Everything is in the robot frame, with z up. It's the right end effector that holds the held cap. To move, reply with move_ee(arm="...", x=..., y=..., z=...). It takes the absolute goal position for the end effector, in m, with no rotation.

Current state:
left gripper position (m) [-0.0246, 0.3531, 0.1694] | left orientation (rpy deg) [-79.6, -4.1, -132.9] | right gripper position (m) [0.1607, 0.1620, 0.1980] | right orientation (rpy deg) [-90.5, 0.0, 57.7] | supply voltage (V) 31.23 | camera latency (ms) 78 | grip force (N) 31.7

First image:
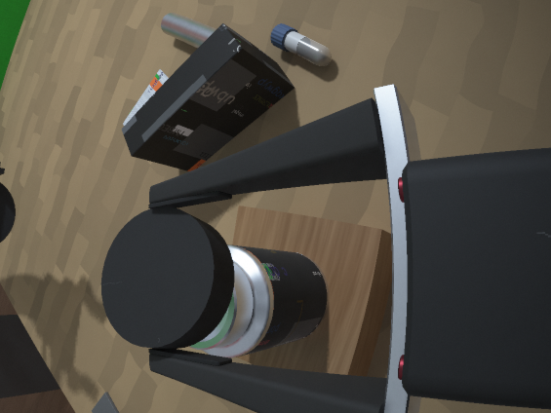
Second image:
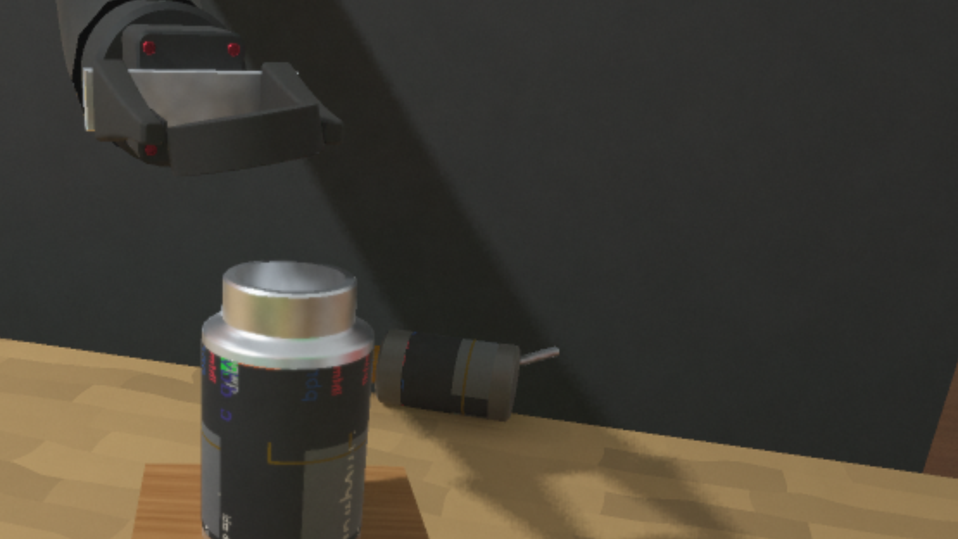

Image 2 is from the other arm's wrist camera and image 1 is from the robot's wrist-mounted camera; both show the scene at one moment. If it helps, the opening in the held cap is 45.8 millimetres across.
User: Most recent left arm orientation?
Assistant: [-79.6, -4.1, -132.9]
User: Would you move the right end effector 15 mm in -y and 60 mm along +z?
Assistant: move_ee(arm="right", x=0.1607, y=0.1470, z=0.2580)
